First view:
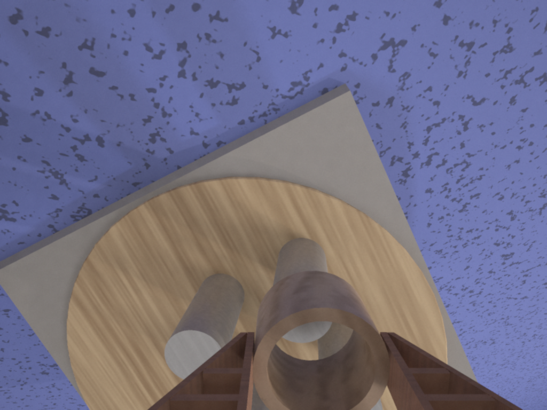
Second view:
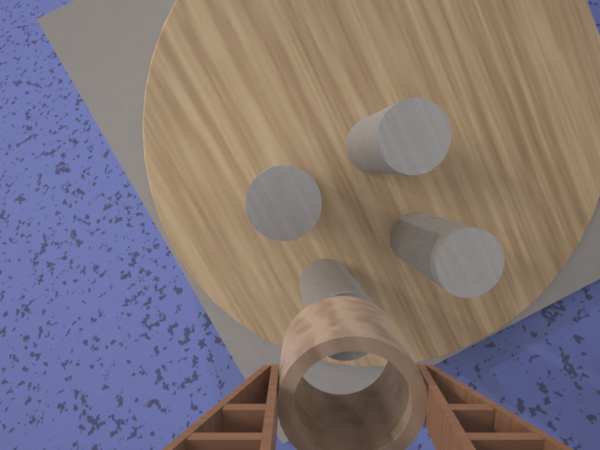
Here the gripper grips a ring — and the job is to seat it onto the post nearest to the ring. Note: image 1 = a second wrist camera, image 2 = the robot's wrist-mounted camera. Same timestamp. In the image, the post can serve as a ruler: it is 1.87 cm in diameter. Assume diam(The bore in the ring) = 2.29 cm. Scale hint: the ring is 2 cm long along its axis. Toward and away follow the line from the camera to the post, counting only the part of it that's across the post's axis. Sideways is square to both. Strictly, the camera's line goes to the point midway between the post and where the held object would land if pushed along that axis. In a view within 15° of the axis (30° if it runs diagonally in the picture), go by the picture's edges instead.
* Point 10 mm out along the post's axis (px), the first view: (299, 335)
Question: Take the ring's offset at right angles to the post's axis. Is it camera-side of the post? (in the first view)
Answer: Yes.
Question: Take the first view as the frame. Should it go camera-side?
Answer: No.
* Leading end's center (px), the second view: (341, 351)
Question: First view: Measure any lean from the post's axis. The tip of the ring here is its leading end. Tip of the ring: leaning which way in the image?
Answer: Left
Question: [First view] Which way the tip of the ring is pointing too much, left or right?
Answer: It points too much to the left.
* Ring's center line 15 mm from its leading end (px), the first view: (318, 356)
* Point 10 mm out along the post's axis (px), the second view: (355, 343)
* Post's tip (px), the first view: (300, 314)
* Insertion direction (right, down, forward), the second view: [-0.09, -0.14, 0.99]
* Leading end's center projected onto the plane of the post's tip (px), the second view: (335, 338)
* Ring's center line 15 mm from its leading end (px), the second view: (349, 389)
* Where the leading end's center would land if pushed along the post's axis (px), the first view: (311, 306)
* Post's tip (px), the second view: (347, 327)
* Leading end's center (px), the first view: (311, 321)
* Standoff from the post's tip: 8 mm
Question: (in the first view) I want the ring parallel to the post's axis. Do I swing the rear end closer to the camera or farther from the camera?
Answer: Farther
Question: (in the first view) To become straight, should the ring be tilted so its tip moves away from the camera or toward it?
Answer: It should be tilted so its tip moves toward the camera.
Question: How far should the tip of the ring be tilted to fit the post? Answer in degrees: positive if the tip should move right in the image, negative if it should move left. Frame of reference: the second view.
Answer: -6°
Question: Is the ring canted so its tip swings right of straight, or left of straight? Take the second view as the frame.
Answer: Right
